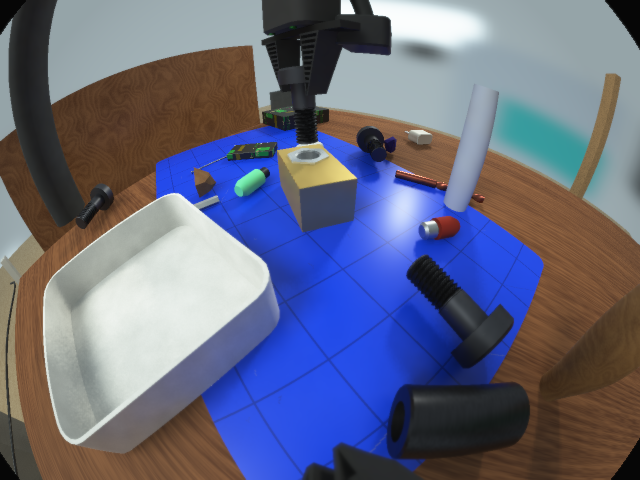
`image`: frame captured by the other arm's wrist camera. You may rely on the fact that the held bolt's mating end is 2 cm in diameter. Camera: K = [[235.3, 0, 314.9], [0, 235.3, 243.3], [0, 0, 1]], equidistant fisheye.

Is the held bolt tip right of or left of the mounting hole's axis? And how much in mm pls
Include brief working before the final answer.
Tip at (307, 141), mounting hole at (307, 154)
Gap along the axis ≈ 12.7 mm
Pushed straight in, it lands at (307, 154)
Its miss has a component of 0.0 px right
Scale that way ≈ 1.11 px/mm
Offset = 0.0 / 1.11 = 0.0 mm
Final answer: 0.0 mm
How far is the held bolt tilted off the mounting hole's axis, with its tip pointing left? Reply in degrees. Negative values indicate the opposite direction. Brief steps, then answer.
Tip at (307, 141)
50 mm back along its center line: (302, 86)
If it were straight, that would be at (305, 86)
The difference has a component of 2.7 px left
At about 1.25 px/mm, that's 2.7 / 1.25 = 2.2 mm
Its back end leans asin(2.2 / 50) = 3° that way, so its tip points right
Final answer: -3
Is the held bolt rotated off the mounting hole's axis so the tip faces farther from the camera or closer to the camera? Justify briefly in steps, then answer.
If it were straight, the held bolt would be seen about 71° from end-on
It's seen about 75° from end-on
Its back end leans 75 - 71 = 4° farther from the camera, so its tip points closer to the camera
Final answer: closer
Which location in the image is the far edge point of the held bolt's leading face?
(307, 139)
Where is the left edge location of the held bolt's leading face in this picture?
(297, 142)
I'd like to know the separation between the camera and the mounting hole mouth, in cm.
21.7 cm
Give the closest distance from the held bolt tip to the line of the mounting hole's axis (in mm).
0.0
